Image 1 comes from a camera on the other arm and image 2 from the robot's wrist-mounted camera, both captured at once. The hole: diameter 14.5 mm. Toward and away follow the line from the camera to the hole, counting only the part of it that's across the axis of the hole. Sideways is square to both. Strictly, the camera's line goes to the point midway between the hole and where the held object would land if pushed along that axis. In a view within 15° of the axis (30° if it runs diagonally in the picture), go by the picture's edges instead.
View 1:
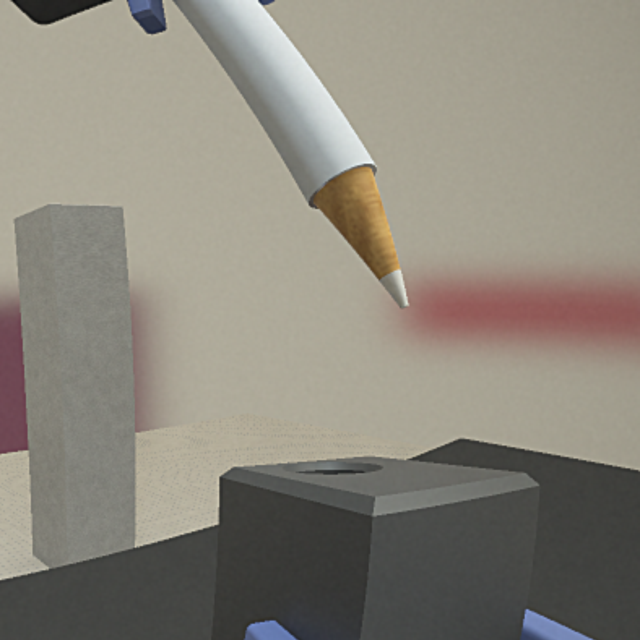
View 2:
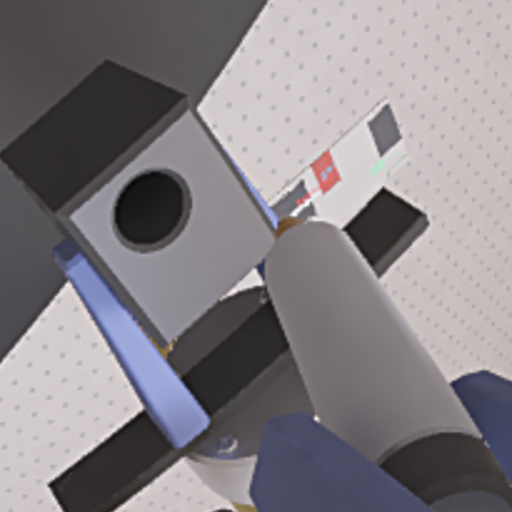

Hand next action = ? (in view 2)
Swing the held marker's tail end 11.0° up in the image and 17.8° away from the camera, pivoting on its leading end. Move the held marker 11.8 mm down in the image and 7.9 mm toward the camera. Then slide it straight in.
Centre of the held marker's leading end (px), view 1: x=404, y=307
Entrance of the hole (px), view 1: x=332, y=467
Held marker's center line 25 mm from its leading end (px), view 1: x=335, y=173
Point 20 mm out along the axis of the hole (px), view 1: x=329, y=337
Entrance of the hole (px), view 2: x=152, y=210
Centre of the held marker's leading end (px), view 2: x=282, y=218
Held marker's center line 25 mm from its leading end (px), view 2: x=314, y=274
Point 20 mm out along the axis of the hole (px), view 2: x=199, y=247
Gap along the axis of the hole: 24.6 mm
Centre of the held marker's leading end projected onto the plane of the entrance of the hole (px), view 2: x=215, y=177
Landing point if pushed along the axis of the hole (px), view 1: x=410, y=463
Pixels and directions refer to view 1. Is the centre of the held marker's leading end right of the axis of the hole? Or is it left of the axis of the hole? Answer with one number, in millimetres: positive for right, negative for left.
13.0
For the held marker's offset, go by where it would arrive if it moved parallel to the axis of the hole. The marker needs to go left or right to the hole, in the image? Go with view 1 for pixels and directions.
Left
